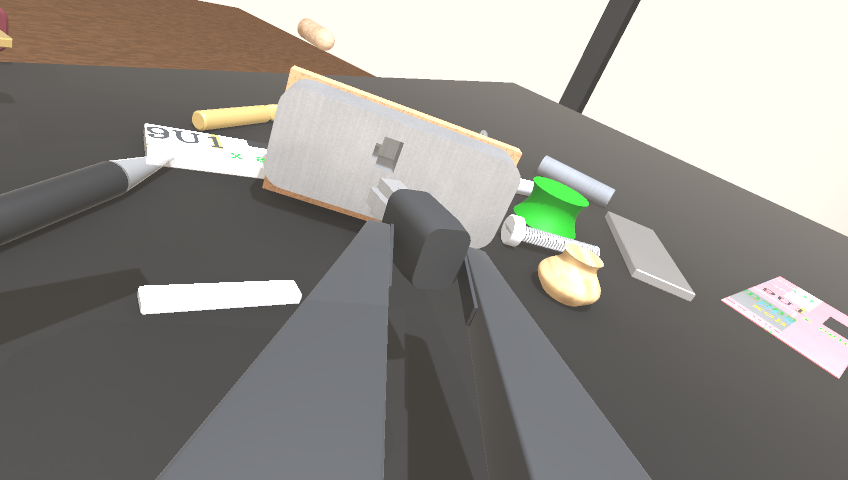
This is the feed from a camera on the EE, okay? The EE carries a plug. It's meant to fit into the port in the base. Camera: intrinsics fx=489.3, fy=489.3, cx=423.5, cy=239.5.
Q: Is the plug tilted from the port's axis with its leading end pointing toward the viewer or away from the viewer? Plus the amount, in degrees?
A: 1° toward

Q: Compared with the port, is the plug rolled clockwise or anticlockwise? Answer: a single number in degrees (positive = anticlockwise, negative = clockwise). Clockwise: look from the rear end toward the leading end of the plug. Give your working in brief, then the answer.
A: Across its leading end, its midline runs from (379, 213) to (389, 178)
Matched to the port, that would run from (378, 213) to (390, 178)
So it's rolled about 2° anticlockwise
Final answer: 2
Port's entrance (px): (389, 155)
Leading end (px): (384, 196)
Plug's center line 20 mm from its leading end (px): (412, 227)
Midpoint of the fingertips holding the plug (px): (424, 241)
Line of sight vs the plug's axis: 33°
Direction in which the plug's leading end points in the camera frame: [-0.43, -0.48, 0.77]
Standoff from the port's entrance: 37.3 mm
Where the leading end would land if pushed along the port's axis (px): (388, 156)
